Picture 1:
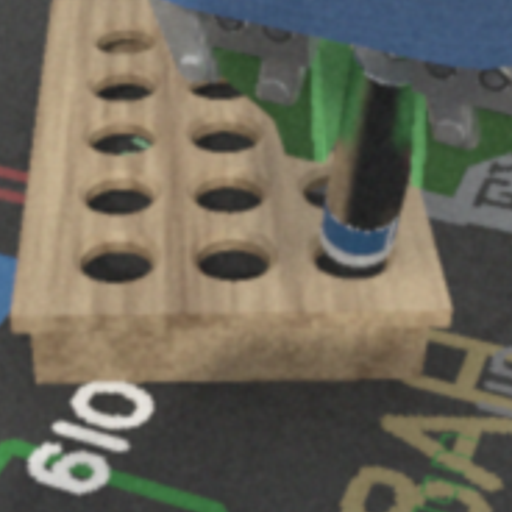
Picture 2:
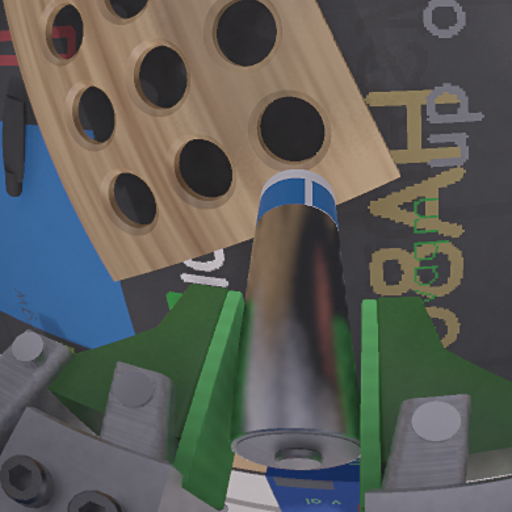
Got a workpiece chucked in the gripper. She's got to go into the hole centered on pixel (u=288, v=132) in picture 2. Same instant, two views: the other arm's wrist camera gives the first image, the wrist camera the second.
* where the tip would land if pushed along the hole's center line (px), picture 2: x=308, y=180
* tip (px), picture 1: x=356, y=237
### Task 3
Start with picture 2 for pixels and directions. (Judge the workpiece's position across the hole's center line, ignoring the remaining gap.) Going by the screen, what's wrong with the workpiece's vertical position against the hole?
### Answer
It's low
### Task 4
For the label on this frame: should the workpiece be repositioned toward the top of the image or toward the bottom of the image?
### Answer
Top
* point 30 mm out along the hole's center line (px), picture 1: x=363, y=126
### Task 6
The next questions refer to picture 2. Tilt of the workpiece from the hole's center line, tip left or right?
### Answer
left
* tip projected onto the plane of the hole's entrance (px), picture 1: x=351, y=286
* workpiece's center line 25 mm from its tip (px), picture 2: x=296, y=295
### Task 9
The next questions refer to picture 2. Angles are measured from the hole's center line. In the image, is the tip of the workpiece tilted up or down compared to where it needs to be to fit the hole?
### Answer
up
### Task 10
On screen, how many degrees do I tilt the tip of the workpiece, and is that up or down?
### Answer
15.3°, down
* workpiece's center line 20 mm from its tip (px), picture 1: x=371, y=171
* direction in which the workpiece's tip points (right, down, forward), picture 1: [0.01, 0.52, 0.86]
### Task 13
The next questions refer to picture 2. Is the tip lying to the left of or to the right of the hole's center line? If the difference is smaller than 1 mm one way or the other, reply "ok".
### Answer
right
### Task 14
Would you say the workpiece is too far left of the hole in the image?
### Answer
No
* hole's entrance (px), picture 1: x=350, y=252
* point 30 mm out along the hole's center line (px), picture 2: x=247, y=169
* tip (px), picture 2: x=297, y=198
